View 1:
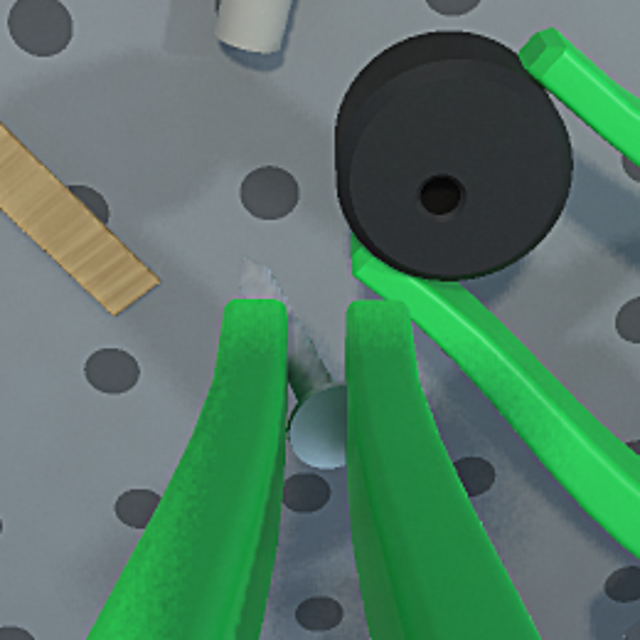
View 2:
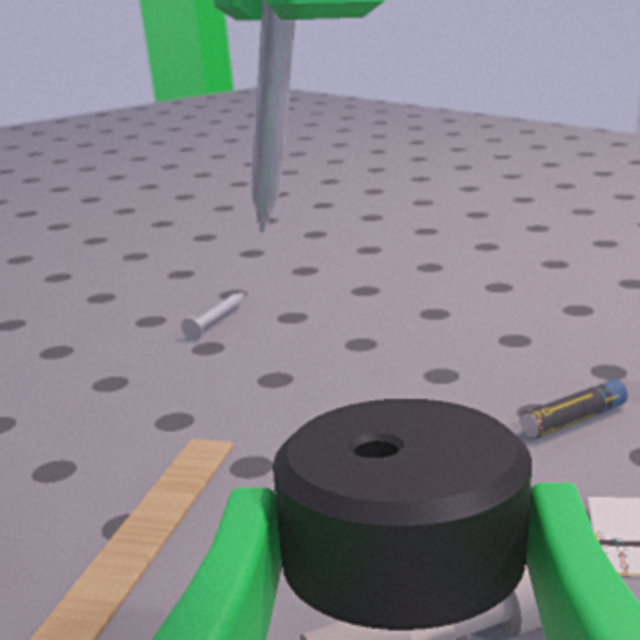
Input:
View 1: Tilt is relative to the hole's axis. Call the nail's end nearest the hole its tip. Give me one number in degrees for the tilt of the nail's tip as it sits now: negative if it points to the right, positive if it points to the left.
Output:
+16.1°

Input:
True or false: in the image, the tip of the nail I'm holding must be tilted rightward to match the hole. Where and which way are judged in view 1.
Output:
True

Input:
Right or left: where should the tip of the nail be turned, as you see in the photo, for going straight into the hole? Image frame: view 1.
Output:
right

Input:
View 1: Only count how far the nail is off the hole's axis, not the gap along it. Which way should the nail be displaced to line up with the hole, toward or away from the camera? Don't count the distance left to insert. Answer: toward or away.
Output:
away

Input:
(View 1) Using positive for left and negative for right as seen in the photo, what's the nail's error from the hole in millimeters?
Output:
+32 mm

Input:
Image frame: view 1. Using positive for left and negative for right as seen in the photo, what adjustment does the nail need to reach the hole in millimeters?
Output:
-32 mm

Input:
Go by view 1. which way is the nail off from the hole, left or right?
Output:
left
